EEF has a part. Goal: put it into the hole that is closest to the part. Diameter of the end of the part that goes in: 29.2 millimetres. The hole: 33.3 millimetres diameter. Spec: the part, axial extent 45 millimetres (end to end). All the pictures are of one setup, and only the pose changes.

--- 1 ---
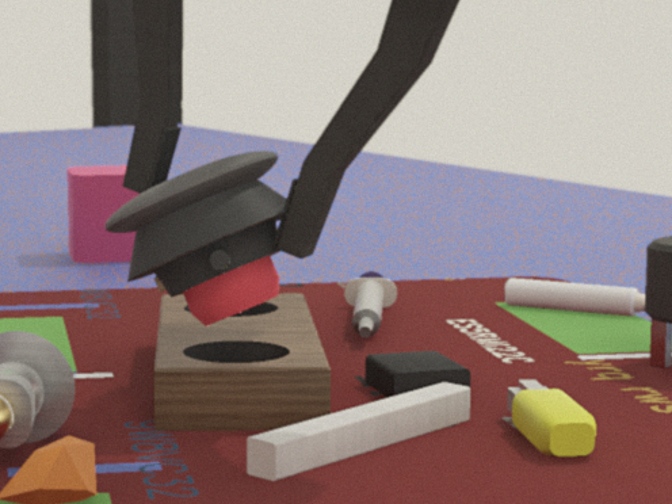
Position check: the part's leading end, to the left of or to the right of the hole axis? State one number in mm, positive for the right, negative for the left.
1.8
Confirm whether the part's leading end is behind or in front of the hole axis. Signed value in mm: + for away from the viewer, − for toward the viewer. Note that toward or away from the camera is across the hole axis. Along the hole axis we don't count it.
-3.0
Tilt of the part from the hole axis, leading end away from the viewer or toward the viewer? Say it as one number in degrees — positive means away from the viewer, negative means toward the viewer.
-11
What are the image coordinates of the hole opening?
[236, 351]
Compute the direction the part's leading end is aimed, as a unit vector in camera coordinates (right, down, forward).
[0.39, 0.92, -0.04]
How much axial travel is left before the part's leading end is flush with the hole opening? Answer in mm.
13.3 mm

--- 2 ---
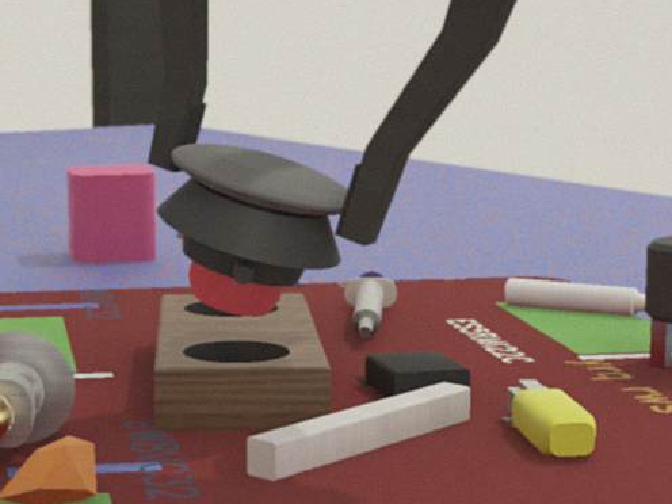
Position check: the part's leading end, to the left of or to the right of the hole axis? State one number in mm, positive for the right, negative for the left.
-1.9
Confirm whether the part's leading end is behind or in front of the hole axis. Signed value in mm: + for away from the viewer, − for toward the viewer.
-4.1
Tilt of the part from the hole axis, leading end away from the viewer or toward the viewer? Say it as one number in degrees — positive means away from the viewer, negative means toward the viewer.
6
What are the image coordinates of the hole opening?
[236, 351]
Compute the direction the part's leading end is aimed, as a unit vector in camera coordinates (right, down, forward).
[-0.26, 0.93, 0.26]
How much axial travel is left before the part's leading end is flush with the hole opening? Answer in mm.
16.6 mm

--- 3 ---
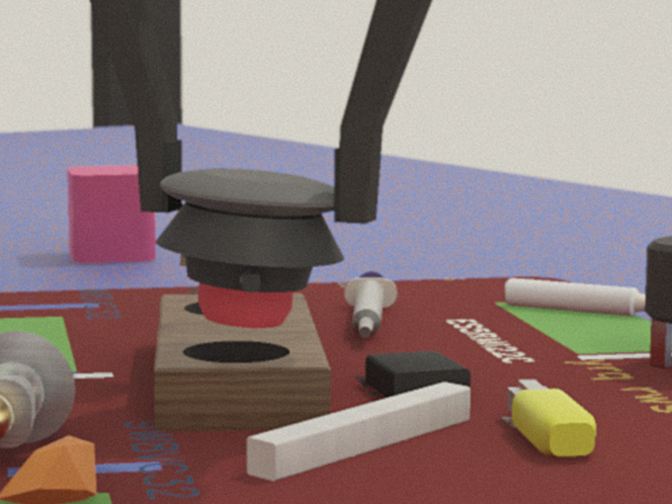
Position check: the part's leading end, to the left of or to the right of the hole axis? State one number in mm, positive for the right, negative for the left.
2.2
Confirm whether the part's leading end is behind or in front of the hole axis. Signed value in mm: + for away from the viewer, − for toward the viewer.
-1.8
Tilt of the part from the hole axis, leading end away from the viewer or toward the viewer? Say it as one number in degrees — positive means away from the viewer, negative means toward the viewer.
0
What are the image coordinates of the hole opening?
[236, 351]
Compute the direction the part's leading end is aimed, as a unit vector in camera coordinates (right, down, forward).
[-0.08, 0.98, 0.17]
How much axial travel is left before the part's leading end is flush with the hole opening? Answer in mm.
10.4 mm

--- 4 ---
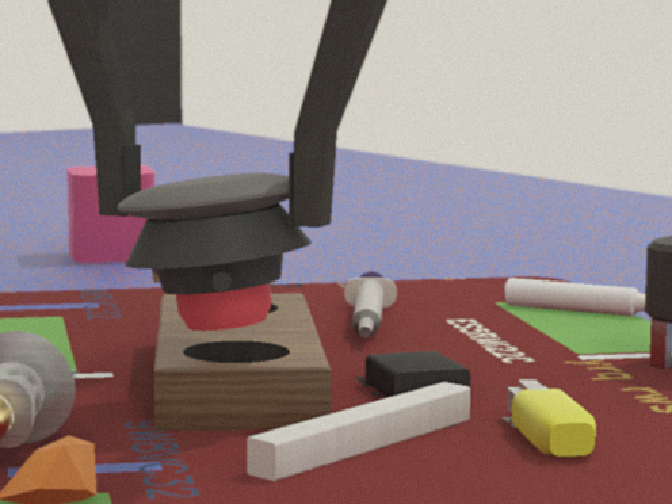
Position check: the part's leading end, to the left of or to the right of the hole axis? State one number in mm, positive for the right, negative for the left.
-2.9
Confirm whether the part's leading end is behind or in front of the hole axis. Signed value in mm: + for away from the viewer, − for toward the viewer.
1.4
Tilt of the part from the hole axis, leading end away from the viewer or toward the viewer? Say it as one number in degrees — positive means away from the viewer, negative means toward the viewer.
-3
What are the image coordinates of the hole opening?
[236, 351]
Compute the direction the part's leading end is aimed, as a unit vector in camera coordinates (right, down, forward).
[0.12, 0.99, 0.11]
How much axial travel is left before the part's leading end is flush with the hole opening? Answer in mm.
8.7 mm

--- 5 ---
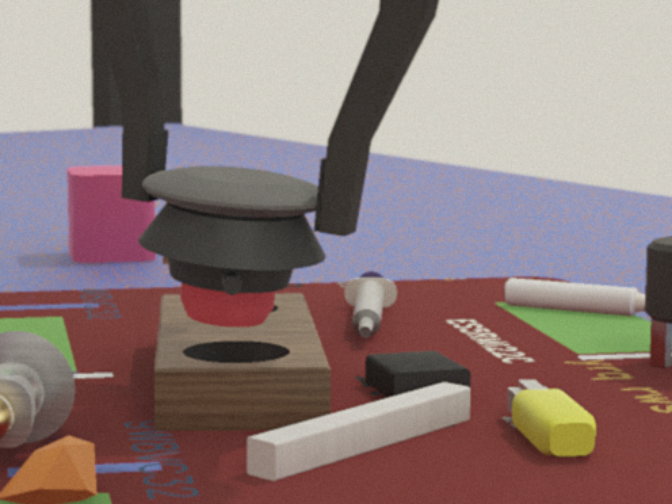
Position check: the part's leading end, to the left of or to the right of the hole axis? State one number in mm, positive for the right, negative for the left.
-3.2
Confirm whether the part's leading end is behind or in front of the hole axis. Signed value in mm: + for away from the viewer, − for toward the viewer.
2.0
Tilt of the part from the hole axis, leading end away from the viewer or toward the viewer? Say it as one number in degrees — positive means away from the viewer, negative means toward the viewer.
3
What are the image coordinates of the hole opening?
[236, 351]
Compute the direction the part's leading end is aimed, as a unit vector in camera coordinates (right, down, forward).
[-0.08, 0.97, 0.22]
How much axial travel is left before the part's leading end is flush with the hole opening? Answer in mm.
10.5 mm

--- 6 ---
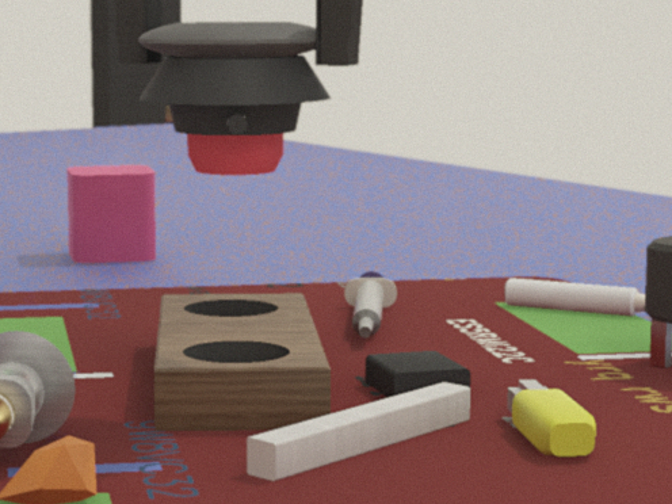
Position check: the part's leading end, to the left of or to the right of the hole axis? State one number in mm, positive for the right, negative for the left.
0.0
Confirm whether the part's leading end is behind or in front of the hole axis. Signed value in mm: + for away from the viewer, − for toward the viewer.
0.0
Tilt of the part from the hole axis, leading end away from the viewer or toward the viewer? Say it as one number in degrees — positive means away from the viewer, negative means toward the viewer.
0
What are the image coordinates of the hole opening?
[236, 351]
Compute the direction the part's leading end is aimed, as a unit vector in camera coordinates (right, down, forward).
[0.01, 0.99, 0.16]
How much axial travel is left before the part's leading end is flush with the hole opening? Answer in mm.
56.2 mm

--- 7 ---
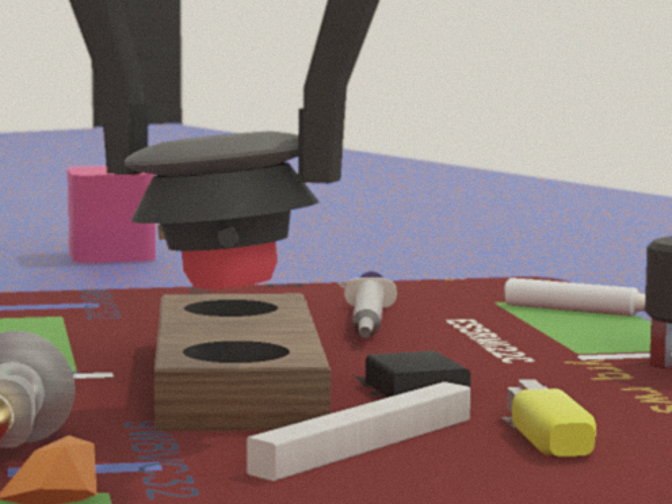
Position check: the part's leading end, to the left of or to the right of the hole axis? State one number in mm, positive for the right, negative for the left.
-1.2
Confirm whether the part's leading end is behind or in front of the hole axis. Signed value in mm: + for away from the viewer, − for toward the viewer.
-2.2
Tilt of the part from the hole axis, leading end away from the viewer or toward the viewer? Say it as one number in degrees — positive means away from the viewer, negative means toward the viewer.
-3
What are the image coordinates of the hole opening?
[236, 351]
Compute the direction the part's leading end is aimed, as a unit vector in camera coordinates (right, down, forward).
[0.10, 0.99, 0.11]
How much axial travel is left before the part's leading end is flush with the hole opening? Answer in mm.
22.1 mm

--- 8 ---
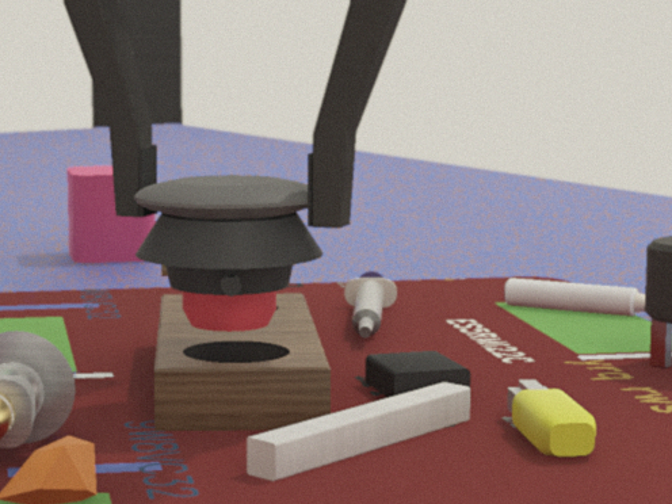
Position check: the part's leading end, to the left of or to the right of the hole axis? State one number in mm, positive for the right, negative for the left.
-2.0
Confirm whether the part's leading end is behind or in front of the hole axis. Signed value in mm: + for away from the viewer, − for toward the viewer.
2.2
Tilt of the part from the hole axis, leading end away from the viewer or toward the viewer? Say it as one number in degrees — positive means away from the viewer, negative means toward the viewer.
0
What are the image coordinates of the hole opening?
[236, 351]
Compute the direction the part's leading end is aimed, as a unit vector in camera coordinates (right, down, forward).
[0.01, 0.99, 0.16]
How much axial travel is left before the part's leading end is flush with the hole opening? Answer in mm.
8.3 mm
